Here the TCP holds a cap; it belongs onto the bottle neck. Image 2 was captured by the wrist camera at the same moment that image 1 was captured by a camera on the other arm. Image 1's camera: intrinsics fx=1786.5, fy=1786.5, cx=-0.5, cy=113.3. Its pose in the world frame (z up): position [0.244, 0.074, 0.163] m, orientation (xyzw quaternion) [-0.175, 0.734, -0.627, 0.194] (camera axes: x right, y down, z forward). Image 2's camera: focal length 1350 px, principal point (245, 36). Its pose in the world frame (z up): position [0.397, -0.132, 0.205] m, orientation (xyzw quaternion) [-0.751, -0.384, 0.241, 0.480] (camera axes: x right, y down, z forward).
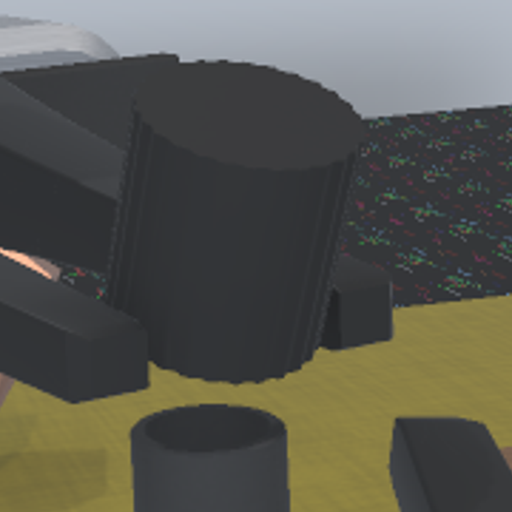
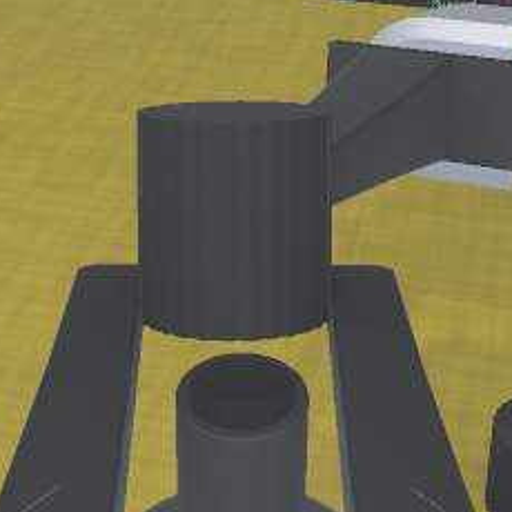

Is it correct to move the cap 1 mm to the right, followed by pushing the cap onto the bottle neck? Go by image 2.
Not yet. Swing the cap's rear end 22° nearer to the camera, pivoting on its leading end. Then make that move, and push it straight on.
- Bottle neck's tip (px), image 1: (207, 427)
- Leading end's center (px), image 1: (210, 318)
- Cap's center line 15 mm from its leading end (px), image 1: (238, 171)
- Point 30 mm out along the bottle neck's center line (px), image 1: (190, 93)
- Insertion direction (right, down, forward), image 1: [0.07, 0.99, 0.14]
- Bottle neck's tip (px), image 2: (242, 393)
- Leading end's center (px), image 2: (234, 314)
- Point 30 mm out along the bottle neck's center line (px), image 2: (244, 140)
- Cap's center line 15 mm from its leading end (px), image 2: (234, 167)
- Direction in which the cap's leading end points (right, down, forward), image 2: [0.00, 1.00, 0.05]
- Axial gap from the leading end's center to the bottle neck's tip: 10 mm
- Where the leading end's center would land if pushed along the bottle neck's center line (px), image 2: (234, 392)
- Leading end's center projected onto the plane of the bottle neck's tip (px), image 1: (216, 425)

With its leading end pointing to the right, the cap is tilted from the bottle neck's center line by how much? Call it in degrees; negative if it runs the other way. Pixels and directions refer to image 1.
-11

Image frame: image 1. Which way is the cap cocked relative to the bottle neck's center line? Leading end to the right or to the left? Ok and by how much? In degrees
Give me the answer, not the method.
11° left
